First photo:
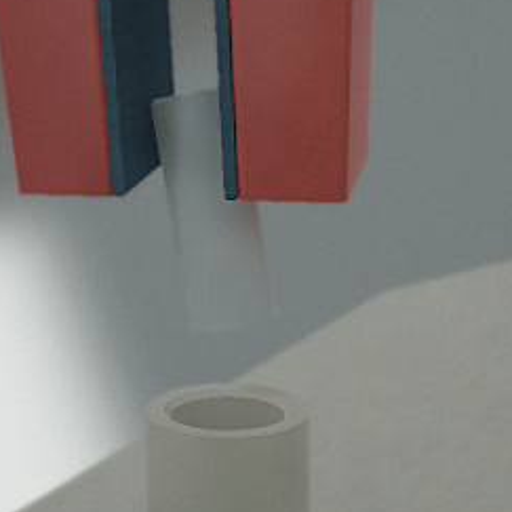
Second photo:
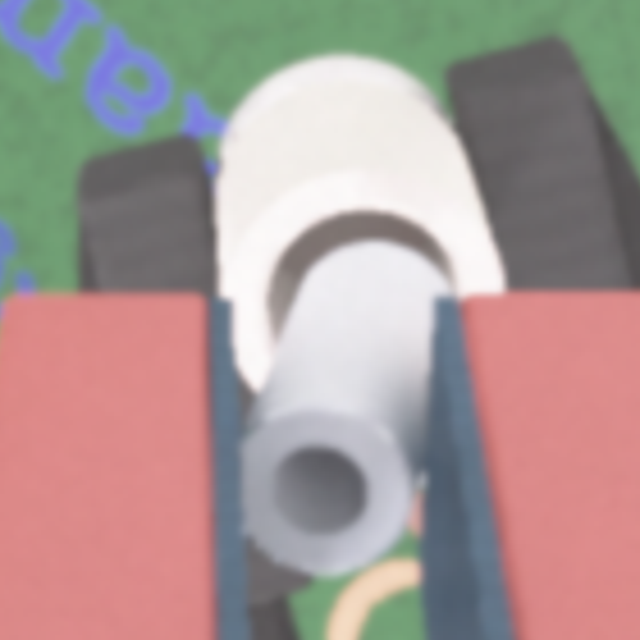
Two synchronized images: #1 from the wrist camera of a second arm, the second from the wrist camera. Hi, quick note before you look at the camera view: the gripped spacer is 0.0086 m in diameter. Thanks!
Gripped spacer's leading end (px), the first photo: [234, 320]
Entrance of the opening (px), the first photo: [227, 408]
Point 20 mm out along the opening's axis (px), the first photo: [227, 197]
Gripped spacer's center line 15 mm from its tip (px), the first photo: [206, 167]
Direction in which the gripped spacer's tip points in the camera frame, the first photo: [0.18, 0.98, -0.03]
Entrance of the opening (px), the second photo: [363, 305]
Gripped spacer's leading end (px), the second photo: [376, 320]
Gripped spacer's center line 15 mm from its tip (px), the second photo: [340, 429]
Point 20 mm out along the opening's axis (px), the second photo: [391, 447]
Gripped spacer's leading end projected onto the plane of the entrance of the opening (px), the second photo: [366, 270]
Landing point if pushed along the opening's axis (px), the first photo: [234, 401]

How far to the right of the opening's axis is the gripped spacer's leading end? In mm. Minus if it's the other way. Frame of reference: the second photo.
0.5

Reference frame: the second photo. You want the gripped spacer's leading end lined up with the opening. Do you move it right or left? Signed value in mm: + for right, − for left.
-0.5

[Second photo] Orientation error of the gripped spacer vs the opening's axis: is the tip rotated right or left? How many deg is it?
10° right

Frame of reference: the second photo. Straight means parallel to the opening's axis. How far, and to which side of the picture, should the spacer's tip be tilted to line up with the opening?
10° to the left

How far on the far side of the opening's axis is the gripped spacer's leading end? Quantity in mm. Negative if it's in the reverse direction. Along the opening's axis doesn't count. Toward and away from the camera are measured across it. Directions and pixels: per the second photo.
-2.0

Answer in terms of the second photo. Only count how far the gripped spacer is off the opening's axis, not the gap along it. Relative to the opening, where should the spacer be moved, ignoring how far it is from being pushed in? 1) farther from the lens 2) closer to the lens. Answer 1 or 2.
1

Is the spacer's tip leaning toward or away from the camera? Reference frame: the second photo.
It's leaning away from the camera.

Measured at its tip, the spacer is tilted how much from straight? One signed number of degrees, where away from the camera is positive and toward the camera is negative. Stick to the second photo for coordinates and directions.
+2°
